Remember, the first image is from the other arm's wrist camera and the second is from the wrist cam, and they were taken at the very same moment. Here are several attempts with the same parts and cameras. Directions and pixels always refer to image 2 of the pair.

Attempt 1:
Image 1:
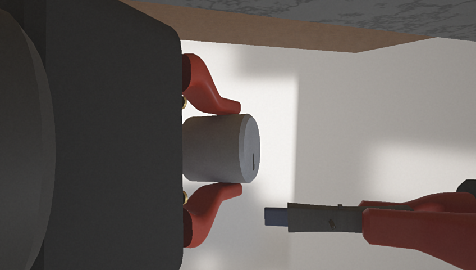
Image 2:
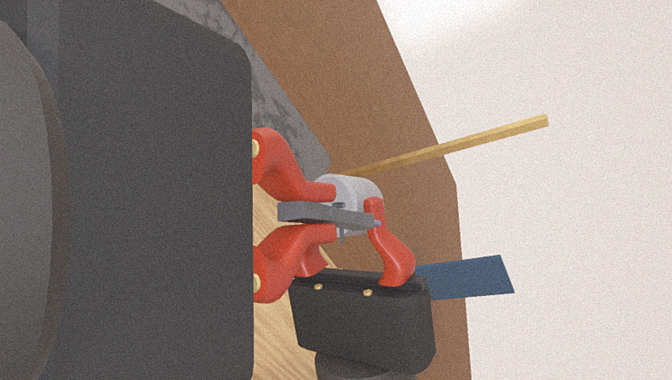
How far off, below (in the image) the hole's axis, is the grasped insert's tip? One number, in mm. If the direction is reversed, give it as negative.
10

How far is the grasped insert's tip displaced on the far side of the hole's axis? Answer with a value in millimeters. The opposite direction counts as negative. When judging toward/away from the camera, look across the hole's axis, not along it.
-25

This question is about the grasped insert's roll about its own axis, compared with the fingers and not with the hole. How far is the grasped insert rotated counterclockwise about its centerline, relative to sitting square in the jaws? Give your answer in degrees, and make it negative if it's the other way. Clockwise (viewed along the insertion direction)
7

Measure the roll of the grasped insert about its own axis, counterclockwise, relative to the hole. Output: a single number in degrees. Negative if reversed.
7

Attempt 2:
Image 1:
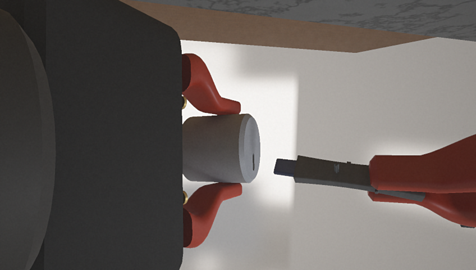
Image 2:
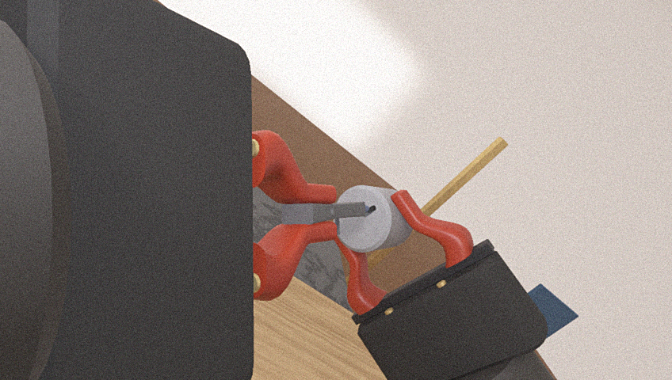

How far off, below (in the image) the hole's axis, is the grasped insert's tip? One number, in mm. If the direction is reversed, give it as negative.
-1

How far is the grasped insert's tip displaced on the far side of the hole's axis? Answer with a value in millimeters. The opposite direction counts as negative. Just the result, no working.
-2

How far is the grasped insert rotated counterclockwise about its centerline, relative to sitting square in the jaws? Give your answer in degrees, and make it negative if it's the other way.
0

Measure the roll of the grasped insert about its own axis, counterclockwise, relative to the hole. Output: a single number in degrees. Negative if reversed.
-31
